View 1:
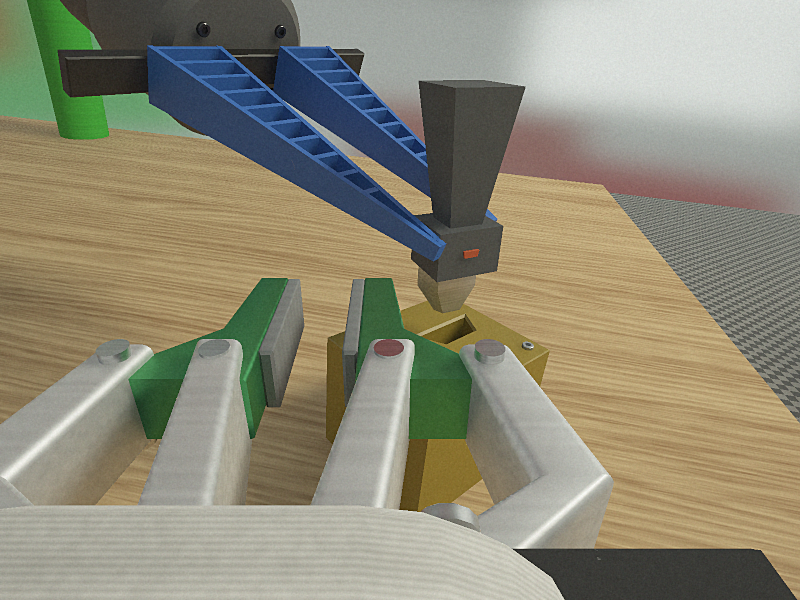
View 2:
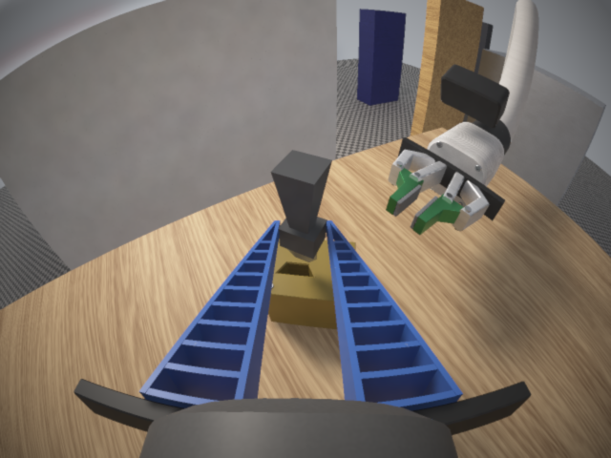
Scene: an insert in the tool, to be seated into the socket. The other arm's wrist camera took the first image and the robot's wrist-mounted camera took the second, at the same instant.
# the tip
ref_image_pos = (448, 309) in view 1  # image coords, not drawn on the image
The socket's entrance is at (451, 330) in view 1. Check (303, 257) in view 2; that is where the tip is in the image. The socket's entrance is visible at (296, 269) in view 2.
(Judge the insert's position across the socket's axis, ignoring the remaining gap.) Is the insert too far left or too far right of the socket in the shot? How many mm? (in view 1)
Left, 2 mm

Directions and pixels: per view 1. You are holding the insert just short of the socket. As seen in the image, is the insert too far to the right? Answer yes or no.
No

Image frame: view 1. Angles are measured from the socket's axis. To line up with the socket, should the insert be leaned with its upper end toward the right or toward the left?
Its upper end should be leaned toward the right.

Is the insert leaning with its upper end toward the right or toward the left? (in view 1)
Its upper end is leaning toward the left.

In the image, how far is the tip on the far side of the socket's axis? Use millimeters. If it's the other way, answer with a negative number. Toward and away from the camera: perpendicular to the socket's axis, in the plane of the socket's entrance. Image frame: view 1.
-5

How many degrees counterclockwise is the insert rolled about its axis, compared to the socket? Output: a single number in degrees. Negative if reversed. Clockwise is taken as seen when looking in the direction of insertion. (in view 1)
-17

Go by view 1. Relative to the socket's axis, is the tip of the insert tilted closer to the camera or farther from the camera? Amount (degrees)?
Farther, 1°

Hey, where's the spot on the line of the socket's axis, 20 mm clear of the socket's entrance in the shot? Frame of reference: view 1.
(458, 280)

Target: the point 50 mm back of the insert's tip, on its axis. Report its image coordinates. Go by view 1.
(462, 160)

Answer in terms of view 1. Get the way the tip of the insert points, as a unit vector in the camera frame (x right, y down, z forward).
[-0.02, 0.88, 0.47]

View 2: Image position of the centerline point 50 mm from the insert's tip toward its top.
(302, 199)

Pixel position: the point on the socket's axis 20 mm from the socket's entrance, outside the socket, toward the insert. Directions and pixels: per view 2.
(294, 250)

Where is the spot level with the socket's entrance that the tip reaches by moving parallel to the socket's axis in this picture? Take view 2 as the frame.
(304, 267)

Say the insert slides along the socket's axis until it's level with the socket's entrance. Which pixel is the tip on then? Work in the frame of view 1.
(444, 336)

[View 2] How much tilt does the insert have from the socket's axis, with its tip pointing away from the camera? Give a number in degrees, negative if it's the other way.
+2

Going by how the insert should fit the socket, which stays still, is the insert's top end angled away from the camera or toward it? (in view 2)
The top end is angled 2 degrees toward the camera.
